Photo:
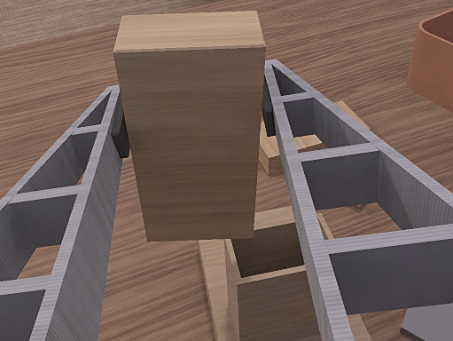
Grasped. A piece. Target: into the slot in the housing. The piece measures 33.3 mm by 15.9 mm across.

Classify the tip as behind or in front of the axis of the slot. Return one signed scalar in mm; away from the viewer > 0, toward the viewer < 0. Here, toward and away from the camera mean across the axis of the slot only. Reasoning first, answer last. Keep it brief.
Tip at (199, 218), slot at (281, 246)
Gap along the axis ≈ 25.7 mm
Pushed straight in, it lands at (205, 266)
Its miss has a component of 19.9 px toward the viewer
Scale that way ≈ 2.45 px/mm
Offset = 19.9 / 2.45 = 8.1 mm
Answer: -8.1
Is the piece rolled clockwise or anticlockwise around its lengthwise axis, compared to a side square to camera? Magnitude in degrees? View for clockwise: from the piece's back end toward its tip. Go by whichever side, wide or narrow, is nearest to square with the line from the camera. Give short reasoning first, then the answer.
Across its tip, its midline runs from (150, 220) to (249, 217)
Square to the camera, that would run from (150, 221) to (248, 215)
So it's rolled about 2° clockwise
Answer: Clockwise, 2°
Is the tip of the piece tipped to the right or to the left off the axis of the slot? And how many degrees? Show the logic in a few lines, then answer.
Tip at (199, 218)
50 mm back along its center line: (193, 103)
If it were straight, that would be at (186, 95)
The difference has a component of 8.4 px to the right
At about 3.74 px/mm, that's 8.4 / 3.74 = 2.2 mm
Its back end leans asin(2.2 / 50) = 3° that way, so its tip points to the left
Answer: Left, 3°
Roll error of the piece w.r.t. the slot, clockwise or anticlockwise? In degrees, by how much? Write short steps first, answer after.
Across its tip, its midline runs from (150, 220) to (249, 217)
Matched to the slot, that would run from (150, 227) to (247, 210)
So it's rolled about 9° clockwise
Answer: Clockwise, 9°
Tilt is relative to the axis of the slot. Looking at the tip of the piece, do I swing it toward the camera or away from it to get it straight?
Toward
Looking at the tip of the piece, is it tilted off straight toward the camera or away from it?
Away
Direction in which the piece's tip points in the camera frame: [0.03, 0.80, 0.60]
